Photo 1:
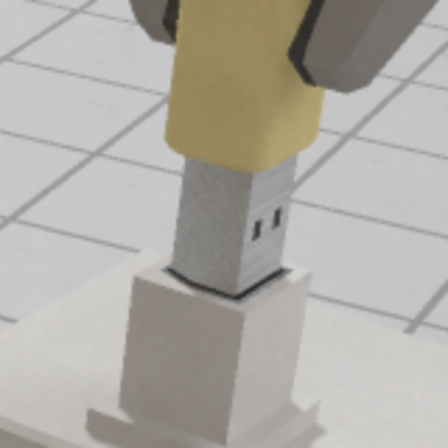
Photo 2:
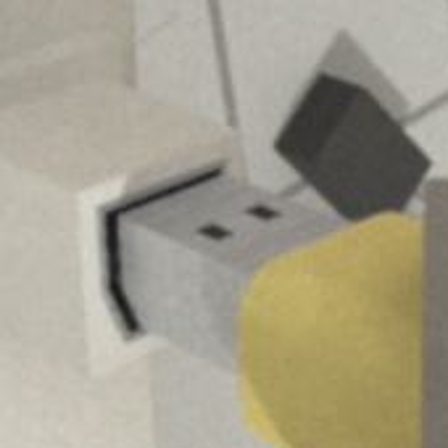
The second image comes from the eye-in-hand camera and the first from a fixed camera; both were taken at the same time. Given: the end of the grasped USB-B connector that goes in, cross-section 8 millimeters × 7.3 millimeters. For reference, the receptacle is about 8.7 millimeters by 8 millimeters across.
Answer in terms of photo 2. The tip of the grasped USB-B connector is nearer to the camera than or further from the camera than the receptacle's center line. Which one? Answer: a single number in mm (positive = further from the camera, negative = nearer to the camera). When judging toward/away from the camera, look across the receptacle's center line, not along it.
0
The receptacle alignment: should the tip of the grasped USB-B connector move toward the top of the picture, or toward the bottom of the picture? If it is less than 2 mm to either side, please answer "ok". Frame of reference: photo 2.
ok
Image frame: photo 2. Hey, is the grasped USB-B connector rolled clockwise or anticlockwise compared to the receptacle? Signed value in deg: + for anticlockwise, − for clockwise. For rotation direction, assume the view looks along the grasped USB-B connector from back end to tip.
0
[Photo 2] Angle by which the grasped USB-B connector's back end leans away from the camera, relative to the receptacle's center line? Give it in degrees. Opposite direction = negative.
0
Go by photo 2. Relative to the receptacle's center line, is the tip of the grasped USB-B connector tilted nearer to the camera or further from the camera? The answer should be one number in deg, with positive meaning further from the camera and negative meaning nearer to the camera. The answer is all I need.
0
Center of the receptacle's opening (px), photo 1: [223, 273]
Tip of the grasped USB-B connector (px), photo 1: [221, 272]
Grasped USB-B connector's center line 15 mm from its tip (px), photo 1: [245, 109]
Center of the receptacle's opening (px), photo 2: [166, 253]
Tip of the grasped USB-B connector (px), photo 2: [173, 252]
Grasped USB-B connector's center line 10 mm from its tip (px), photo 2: [296, 308]
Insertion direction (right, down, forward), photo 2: [-0.64, -0.28, 0.72]
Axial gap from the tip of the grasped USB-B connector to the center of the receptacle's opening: 0 mm
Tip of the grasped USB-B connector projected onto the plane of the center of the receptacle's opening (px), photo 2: [171, 251]
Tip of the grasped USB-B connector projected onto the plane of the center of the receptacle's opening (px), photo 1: [221, 274]
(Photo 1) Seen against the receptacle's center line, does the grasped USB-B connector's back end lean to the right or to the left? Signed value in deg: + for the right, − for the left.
0
